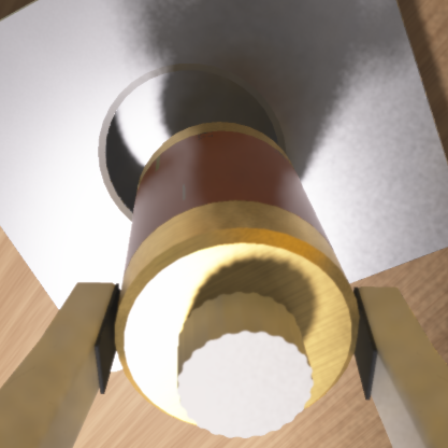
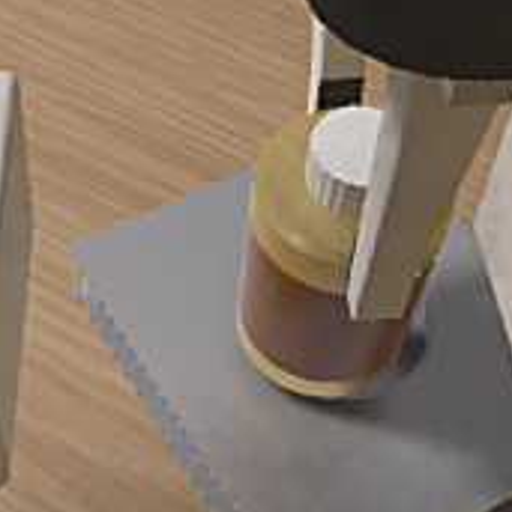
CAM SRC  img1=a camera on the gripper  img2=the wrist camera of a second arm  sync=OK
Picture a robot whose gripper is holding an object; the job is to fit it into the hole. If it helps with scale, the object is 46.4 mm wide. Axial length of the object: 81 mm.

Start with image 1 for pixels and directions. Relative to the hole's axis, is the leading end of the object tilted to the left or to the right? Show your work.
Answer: Leading end at [218, 199]
50 mm back along its center line: [231, 291]
If it were straight, that would be at [210, 289]
The difference has a component of 20.9 px to the right
At about 4.67 px/mm, that's 20.9 / 4.67 = 4.5 mm
Its rear end leans asin(4.5 / 50) = 5° that way, so its leading end points to the left
Answer: left
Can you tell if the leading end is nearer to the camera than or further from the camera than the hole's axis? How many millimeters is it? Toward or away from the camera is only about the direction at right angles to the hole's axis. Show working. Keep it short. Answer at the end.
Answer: Image 1: leading end at [218, 199], hole at [191, 160]
Image 2: leading end at [318, 325], hole at [339, 317]
Let g be the gap along the axis, d the offset away from image 1's camera, and s the offset to the right in image 1
s ≈ 9.2 mm
In image 1 it looks 9.0 mm out along the axis: 0.33 g + 0.94 d - 0.07 s = 9.0
In image 2 it looks -3.5 mm out along the axis: 0.59 g - 0.17 d - 0.79 s = -3.5
Solving: g = 8.5 mm, d = 7.3 mm
Answer: further, 7.3 mm
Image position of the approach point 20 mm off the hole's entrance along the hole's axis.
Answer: [186, 185]
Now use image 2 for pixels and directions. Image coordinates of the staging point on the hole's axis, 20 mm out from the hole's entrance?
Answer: [348, 277]
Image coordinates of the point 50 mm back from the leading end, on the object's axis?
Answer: [343, 225]
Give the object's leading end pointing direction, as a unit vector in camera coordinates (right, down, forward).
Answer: [0.02, 0.59, 0.81]
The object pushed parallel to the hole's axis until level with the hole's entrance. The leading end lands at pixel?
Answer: [314, 342]
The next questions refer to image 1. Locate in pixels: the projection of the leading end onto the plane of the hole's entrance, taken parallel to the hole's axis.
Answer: [219, 188]
